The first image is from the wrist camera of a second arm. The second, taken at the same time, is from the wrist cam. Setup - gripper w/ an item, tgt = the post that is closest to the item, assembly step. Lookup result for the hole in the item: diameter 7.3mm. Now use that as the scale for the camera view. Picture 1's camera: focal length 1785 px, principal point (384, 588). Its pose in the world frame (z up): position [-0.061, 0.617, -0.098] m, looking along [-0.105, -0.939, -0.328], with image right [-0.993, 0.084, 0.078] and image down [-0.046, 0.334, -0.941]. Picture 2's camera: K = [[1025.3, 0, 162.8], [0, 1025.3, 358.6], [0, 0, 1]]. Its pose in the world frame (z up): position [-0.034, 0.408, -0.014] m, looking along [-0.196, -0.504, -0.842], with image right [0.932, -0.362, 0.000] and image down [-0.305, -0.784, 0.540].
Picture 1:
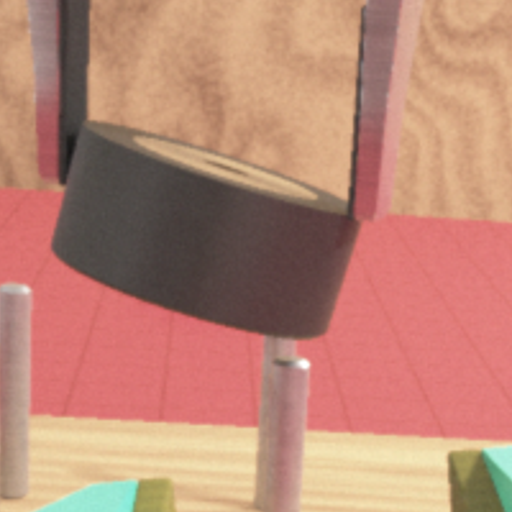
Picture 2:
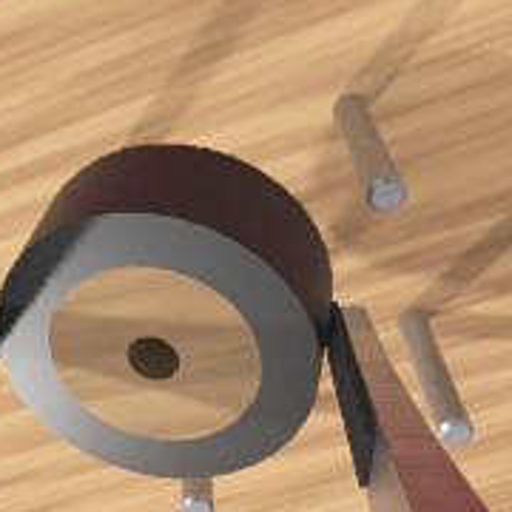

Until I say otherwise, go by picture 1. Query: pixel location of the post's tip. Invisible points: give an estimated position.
(291, 358)
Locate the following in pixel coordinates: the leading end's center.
(189, 292)
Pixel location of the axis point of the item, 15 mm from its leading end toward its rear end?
(217, 197)
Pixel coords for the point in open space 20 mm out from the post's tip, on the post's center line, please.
(298, 231)
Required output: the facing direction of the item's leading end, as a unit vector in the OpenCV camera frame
[-0.31, 0.91, 0.28]
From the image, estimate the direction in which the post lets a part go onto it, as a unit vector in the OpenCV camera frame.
[-0.08, 0.94, 0.33]
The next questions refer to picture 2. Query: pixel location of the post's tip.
(94, 297)
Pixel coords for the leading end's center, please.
(182, 277)
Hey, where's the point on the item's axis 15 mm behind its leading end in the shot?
(160, 337)
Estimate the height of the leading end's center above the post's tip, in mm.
10.1 mm
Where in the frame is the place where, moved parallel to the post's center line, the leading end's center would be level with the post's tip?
(181, 247)
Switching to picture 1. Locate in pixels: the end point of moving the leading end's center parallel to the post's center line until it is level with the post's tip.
(187, 356)
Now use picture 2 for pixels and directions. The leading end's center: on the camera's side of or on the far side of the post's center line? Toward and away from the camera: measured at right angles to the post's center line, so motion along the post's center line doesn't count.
Camera's side
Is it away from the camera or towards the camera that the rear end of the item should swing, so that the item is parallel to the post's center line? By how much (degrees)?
Towards, 6°
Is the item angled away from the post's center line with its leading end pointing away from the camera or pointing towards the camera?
Towards
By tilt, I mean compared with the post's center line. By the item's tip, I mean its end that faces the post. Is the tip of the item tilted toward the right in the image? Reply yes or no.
yes
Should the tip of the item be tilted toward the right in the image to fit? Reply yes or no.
no
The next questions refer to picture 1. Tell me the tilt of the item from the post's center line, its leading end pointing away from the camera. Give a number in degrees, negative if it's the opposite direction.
-1
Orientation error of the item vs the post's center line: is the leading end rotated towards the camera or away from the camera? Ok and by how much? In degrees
Towards, 1°
